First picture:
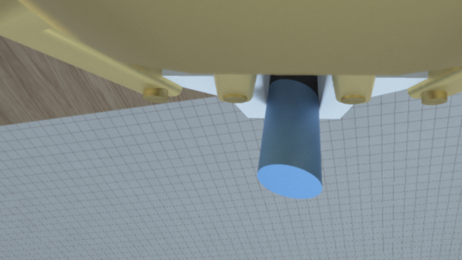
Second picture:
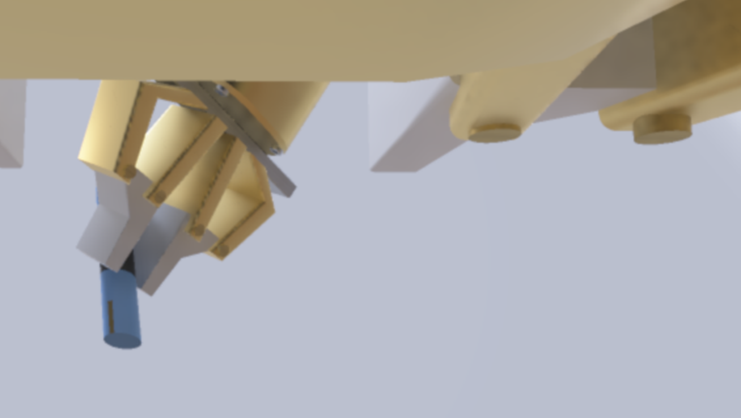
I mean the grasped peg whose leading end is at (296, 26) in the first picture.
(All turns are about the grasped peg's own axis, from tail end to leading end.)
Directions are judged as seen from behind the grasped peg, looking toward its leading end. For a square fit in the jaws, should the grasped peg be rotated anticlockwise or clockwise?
Anticlockwise

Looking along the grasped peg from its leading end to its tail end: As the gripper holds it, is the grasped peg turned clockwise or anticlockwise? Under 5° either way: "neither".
Anticlockwise

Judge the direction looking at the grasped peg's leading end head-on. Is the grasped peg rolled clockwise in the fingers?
No

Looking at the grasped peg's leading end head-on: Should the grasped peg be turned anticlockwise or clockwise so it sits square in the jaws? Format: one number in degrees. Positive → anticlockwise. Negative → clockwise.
-24
